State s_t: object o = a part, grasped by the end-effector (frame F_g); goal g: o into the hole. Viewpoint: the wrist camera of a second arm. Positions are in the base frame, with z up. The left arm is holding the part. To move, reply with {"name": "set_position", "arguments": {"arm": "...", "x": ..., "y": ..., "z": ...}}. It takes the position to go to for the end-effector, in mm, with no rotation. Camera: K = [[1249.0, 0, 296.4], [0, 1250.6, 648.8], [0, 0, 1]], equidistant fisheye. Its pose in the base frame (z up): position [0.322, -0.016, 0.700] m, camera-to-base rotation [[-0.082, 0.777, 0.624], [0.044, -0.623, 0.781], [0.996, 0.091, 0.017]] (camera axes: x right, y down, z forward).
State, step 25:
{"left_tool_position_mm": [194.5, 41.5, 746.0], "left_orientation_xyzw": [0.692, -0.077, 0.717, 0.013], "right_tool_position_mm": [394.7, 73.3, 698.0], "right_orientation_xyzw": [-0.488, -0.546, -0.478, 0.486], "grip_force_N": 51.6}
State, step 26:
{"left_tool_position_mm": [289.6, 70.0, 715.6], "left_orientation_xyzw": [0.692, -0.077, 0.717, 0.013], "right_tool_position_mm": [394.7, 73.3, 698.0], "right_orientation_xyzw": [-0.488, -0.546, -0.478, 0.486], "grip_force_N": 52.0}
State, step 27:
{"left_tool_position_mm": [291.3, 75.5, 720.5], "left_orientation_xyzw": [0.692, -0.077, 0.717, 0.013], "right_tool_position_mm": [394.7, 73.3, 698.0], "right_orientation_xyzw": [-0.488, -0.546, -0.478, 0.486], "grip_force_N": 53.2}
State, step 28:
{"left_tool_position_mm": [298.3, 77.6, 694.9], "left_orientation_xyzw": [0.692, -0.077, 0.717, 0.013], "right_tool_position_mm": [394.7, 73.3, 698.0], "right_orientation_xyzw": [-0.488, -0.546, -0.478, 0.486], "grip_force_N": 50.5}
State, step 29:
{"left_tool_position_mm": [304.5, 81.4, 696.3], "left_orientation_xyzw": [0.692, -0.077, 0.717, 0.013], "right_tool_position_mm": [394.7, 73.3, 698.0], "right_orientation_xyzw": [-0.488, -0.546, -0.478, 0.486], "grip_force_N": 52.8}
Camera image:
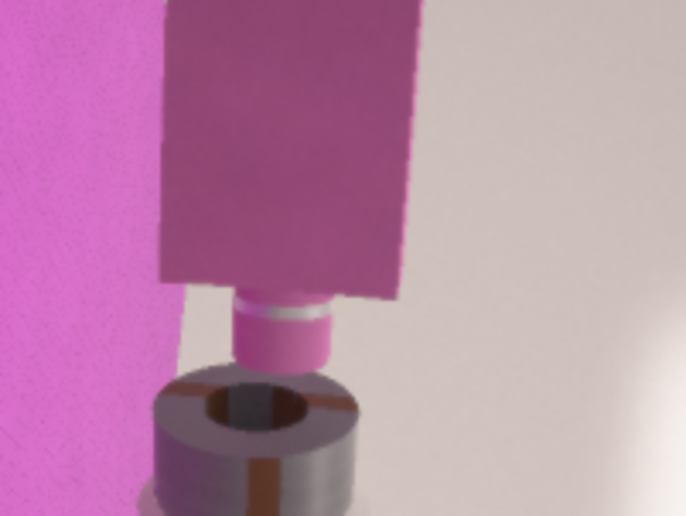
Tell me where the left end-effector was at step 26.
[289.6, 70.0, 715.6]

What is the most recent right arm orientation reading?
[-0.488, -0.546, -0.478, 0.486]

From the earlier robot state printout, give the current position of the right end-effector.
[394.7, 73.3, 698.0]
